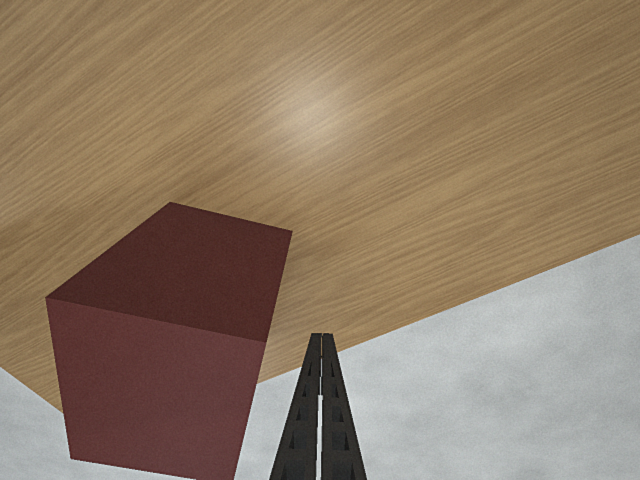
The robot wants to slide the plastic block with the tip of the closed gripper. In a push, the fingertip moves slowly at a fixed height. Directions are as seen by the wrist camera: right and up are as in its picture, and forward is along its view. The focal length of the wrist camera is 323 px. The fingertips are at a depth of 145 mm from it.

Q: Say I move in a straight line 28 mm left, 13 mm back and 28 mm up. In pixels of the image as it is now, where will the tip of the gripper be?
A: (252, 283)

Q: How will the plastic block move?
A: It slides, and turns counterclockwise by about 30° (seen from above).

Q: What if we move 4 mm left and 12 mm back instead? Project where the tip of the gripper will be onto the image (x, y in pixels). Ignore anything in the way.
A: (313, 352)

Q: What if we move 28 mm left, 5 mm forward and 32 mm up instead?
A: (261, 270)

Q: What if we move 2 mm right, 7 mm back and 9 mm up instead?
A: (327, 327)

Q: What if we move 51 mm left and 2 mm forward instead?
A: (210, 341)
